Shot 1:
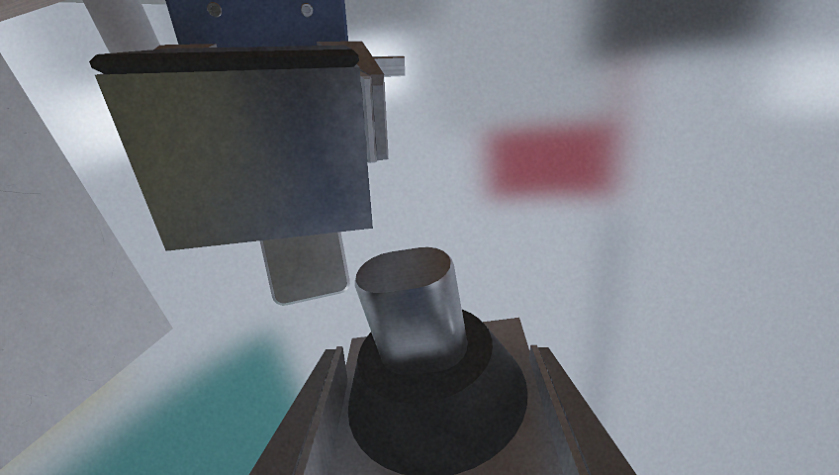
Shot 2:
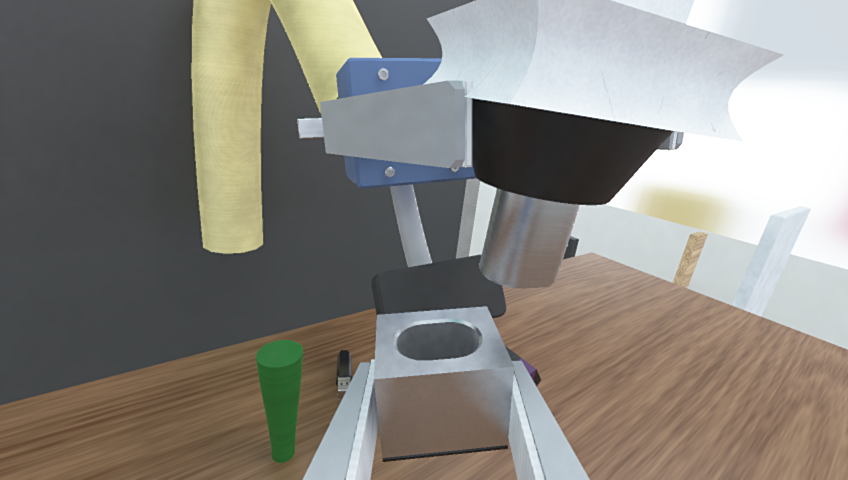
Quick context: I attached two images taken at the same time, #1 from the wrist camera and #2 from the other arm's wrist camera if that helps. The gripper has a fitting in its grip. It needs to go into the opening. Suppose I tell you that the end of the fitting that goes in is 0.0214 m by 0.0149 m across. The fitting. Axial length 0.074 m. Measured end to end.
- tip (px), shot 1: (402, 268)
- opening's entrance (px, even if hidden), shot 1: (282, 207)
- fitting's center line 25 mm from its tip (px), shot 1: (424, 349)
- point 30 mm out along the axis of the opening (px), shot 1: (307, 324)
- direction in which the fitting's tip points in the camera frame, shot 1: [-0.19, -0.84, -0.52]
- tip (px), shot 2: (516, 274)
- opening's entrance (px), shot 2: (438, 337)
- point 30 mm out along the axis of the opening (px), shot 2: (435, 230)
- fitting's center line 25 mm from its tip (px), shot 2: (541, 183)
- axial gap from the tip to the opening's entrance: 13.7 mm
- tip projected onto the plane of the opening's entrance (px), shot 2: (513, 317)
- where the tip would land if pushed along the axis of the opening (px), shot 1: (400, 208)
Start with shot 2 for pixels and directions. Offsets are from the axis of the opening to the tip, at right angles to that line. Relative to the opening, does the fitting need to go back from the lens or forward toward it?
Forward toward the lens, 11.2 mm.
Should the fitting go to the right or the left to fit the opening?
It should go to the left.
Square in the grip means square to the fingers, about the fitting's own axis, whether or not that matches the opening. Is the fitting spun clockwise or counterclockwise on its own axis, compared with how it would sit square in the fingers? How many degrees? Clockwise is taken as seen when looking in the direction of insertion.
0°
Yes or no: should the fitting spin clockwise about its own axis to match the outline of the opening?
yes
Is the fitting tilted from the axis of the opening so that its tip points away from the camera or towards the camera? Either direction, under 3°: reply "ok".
ok
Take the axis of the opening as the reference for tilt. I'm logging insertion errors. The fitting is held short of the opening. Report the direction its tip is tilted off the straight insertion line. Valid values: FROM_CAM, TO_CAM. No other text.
TO_CAM
